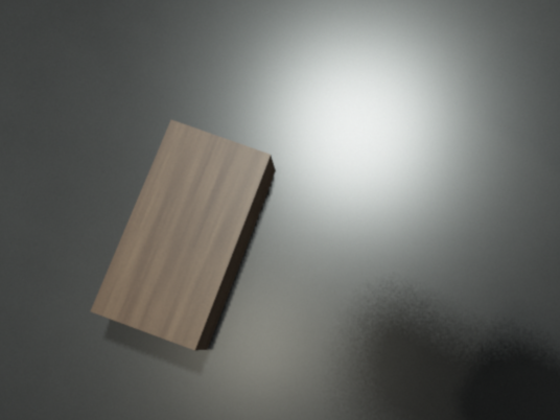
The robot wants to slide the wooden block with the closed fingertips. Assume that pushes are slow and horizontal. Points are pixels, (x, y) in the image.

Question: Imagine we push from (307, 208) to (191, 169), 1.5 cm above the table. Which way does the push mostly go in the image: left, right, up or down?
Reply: left

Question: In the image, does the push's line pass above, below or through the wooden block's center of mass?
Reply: Above it

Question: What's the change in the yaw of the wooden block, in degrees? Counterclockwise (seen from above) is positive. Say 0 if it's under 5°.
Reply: 48
